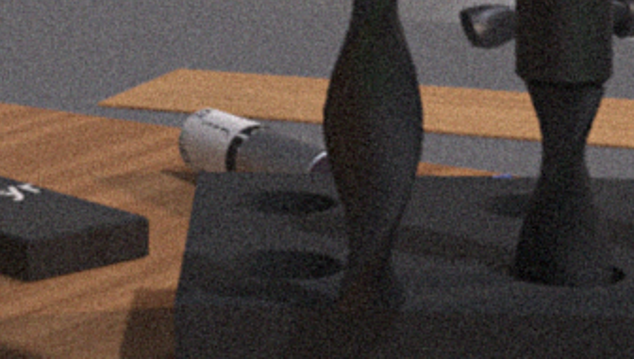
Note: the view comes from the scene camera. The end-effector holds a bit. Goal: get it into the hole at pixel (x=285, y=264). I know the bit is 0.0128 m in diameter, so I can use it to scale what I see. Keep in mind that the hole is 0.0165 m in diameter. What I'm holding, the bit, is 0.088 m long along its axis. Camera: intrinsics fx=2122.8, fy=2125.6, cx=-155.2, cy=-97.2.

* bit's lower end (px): [369, 304]
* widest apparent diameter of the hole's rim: 117 px
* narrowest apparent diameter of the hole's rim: 30 px
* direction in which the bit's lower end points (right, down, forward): [0.00, 1.00, 0.08]
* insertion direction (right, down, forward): [0.03, 1.00, 0.09]
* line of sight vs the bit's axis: 75°
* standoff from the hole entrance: 2 mm
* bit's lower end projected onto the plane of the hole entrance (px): [369, 317]
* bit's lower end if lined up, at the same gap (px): [285, 252]
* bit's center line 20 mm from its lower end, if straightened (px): [368, 153]
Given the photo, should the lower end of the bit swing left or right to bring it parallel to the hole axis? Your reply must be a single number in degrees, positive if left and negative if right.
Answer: -1
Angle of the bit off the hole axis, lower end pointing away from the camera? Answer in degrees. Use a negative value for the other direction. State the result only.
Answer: -1
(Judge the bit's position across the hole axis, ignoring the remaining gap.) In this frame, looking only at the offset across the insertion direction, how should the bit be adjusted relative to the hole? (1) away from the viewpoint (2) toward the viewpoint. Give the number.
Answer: 1
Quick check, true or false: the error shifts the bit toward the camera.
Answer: True
